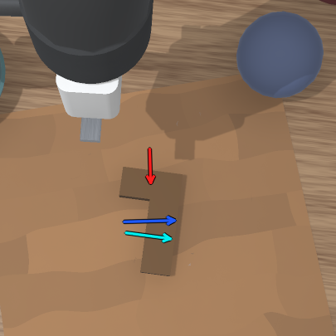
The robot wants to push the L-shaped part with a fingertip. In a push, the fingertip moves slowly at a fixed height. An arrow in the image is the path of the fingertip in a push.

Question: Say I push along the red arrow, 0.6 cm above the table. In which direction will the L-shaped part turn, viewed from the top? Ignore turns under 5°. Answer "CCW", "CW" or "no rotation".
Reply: no rotation
